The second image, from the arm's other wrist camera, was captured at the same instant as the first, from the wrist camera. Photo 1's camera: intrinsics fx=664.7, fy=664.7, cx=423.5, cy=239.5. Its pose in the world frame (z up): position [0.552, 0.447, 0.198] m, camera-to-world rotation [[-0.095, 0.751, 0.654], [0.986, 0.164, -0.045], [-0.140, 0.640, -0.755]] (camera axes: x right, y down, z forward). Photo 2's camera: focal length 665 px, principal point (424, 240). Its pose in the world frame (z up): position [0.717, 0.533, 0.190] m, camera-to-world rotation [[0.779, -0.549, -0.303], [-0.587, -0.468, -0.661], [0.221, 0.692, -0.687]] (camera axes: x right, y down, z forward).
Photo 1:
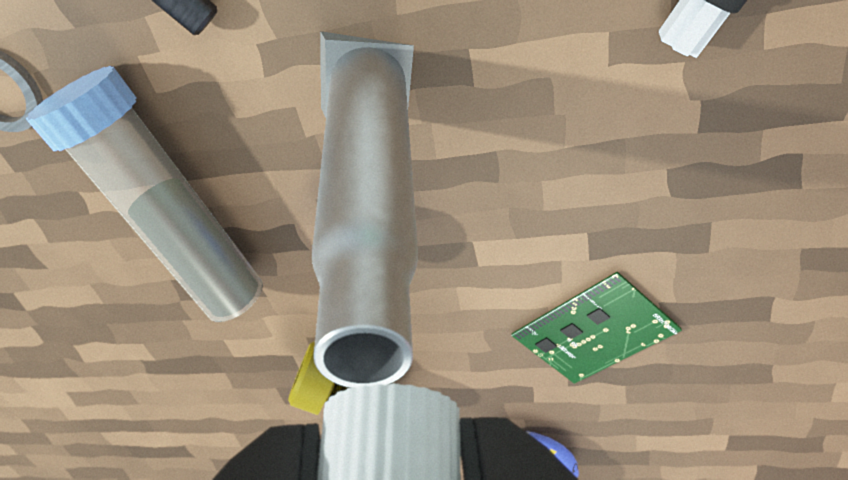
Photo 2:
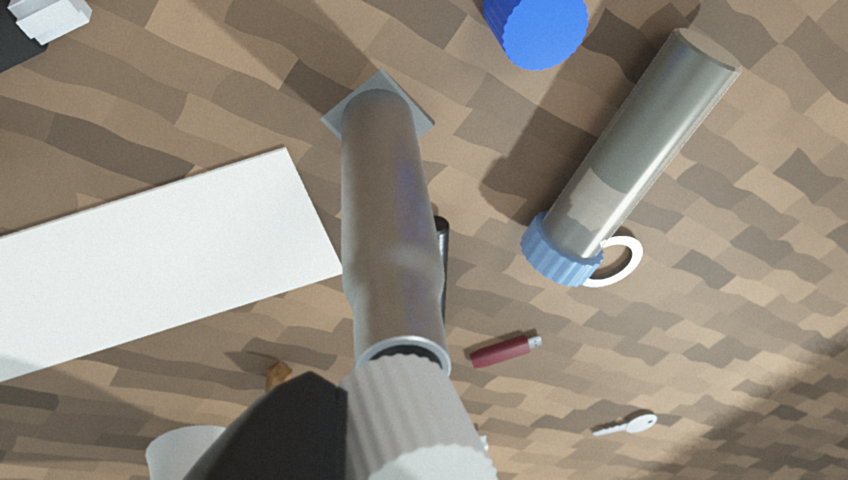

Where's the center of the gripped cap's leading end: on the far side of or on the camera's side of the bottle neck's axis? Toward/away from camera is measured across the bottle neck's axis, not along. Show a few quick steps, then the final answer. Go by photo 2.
Photo 2: leading end at (388, 408), bottle neck at (403, 372)
Photo 1: leading end at (392, 411), bottle neck at (363, 359)
Let g be the gap along the axis, d the offset away from photo 2's camera, and s the offset to the right in photo 2
s ≈ -3.4 mm
In photo 2 it looks 6.1 mm out along the axis: 0.74 g + 0.68 d + 0.01 s = 6.1
In photo 1 it looks 9.5 mm out along the axis: 0.78 g - 0.38 d + 0.49 s = 9.5
Solving: g = 12.2 mm, d = -4.3 mm
Answer: camera's side

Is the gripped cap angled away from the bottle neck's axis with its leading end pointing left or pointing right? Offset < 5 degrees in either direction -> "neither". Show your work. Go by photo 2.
Leading end at (388, 408)
10 mm back along its center line: (403, 448)
If it were straight, that would be at (391, 454)
The difference has a component of 12.1 px right
At about 5.8 px/mm, that's 12.1 / 5.8 = 2.1 mm
Its tail end leans asin(2.1 / 10) = 12° that way, so its leading end points left
Answer: left

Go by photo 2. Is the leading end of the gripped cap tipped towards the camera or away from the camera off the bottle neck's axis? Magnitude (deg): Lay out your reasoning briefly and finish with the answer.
Leading end at (388, 408)
10 mm back along its center line: (403, 448)
If it were straight, that would be at (391, 454)
The difference has a component of 3.4 px towards the camera
At about 3.58 px/mm, that's 3.4 / 3.58 = 0.9 mm
Its tail end leans asin(0.9 / 10) = 5° that way, so its leading end points away from the camera
Answer: 5 degrees away
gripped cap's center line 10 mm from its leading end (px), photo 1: (389, 465)
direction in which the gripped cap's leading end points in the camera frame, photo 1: [0.01, -0.81, 0.59]
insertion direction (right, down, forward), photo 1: [-0.06, -0.66, 0.75]
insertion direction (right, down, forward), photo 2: [-0.10, -0.59, 0.80]
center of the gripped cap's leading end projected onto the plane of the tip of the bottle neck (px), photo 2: (384, 359)
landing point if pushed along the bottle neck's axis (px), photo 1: (391, 359)
